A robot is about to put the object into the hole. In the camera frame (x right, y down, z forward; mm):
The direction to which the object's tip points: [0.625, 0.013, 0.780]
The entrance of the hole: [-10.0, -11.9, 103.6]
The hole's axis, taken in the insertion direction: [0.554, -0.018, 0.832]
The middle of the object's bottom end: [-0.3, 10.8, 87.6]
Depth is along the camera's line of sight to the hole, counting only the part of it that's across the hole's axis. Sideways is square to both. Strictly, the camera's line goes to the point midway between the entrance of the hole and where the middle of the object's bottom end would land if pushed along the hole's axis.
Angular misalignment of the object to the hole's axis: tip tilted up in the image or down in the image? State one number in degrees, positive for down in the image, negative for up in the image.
2

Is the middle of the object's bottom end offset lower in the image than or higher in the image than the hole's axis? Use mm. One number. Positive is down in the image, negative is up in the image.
22.8

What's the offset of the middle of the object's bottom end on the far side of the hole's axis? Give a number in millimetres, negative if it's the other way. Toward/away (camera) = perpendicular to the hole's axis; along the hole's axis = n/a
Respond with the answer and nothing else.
-16.6
